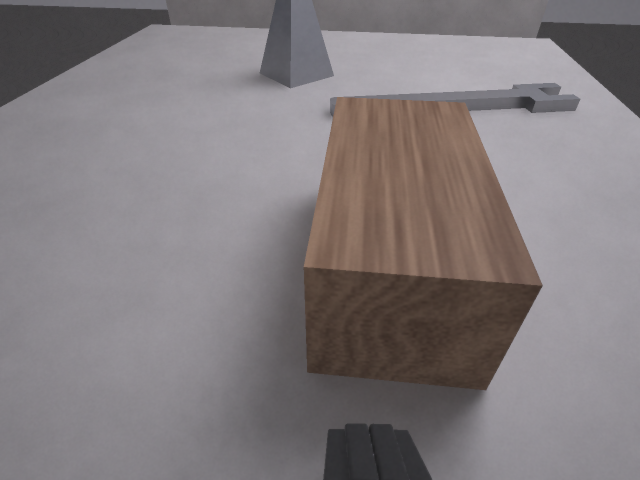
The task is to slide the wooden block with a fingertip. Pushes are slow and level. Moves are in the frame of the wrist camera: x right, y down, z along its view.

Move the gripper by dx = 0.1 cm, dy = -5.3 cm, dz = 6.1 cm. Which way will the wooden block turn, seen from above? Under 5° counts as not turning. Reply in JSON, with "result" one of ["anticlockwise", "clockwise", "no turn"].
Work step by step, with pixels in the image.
The push goes from (367, 456) to (350, 221).
In the image, it goes mostly up.
The center of mass is at (398, 217). Projected to the push's height, it's at (403, 185).
The push's line passes left of the center of mass.
Pushing up, left of the center of mass, turns it clockwise.
Answer: {"result": "clockwise"}

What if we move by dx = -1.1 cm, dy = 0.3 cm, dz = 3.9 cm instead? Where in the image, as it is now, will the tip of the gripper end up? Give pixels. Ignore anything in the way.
(318, 398)

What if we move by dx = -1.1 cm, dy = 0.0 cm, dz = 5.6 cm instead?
(317, 370)
